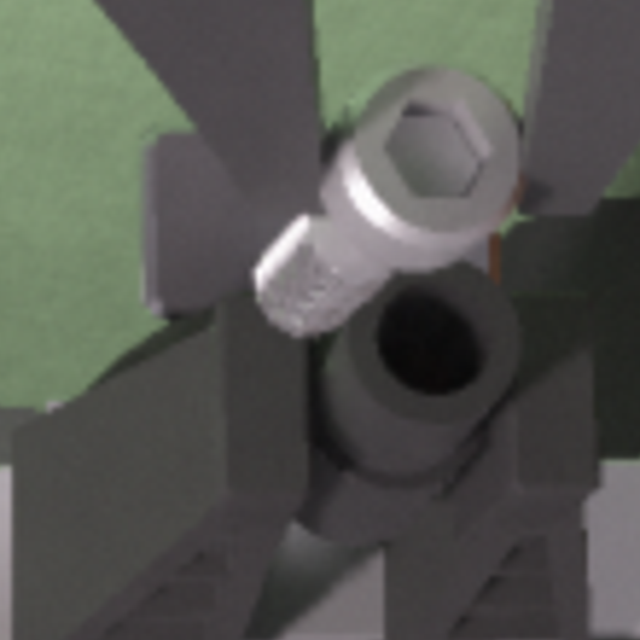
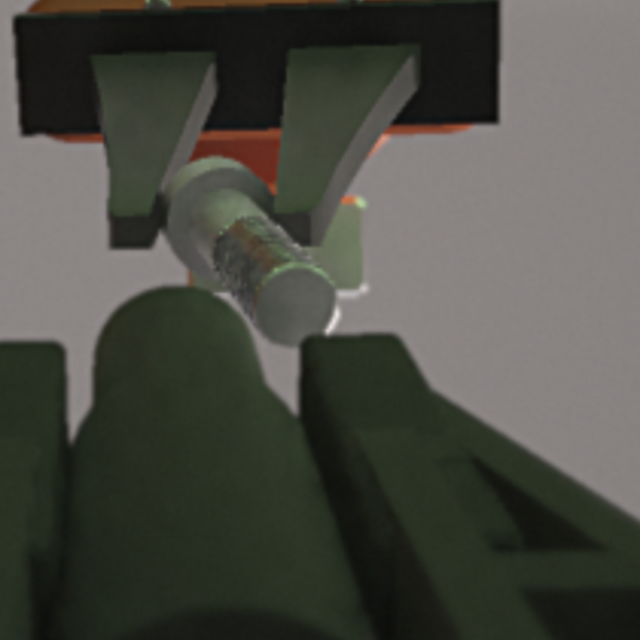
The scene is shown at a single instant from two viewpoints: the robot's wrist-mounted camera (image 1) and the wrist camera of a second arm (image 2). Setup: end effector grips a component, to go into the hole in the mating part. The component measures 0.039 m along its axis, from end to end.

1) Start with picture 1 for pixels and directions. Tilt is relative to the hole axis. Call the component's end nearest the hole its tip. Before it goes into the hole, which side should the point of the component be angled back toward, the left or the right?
It should be angled back toward the right.
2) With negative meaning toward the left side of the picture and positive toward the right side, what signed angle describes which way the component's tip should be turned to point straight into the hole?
+7°
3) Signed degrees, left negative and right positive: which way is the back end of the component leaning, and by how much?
+7°
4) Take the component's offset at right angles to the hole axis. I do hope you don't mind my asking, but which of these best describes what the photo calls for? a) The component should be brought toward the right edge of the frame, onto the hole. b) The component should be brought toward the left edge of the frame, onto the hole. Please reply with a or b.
a
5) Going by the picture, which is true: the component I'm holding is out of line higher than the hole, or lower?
higher
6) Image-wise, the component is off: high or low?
High
